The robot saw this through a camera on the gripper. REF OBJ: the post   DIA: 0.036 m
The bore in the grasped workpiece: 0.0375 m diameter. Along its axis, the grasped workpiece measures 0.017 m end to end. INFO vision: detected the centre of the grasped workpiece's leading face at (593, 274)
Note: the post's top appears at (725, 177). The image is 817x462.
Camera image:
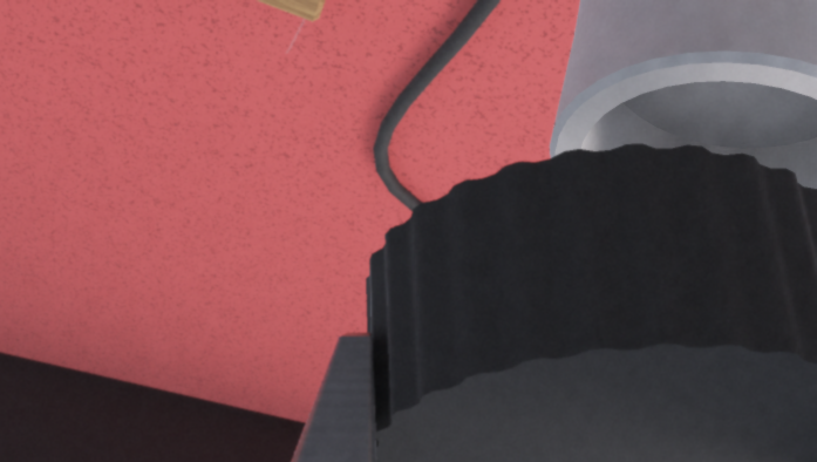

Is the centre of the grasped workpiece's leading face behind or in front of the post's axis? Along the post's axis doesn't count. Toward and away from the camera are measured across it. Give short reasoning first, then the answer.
Leading end at (593, 274), post at (725, 177)
Gap along the axis ≈ 17.7 mm
Pushed straight on, it lands at (621, 123)
Its miss has a component of 40.9 px toward the viewer
Scale that way ≈ 6.07 px/mm
Offset = 40.9 / 6.07 = 6.7 mm
Answer: in front
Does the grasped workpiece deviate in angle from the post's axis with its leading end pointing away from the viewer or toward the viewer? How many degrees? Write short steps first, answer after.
If it were straight, the grasped workpiece would be seen about 59° from end-on
It's seen about 63° from end-on
Its back end leans 63 - 59 = 4° away from the viewer, so its leading end points toward the viewer
Answer: 4° toward
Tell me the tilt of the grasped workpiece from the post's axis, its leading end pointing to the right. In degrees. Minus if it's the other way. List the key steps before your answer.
Leading end at (593, 274)
10 mm back along its center line: (606, 374)
If it were straight, that would be at (574, 370)
The difference has a component of 31.3 px to the right
At about 11.65 px/mm, that's 31.3 / 11.65 = 2.7 mm
Its back end leans asin(2.7 / 10) = 16° that way, so its leading end points to the left
Answer: -16
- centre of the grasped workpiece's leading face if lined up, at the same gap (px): (705, 327)
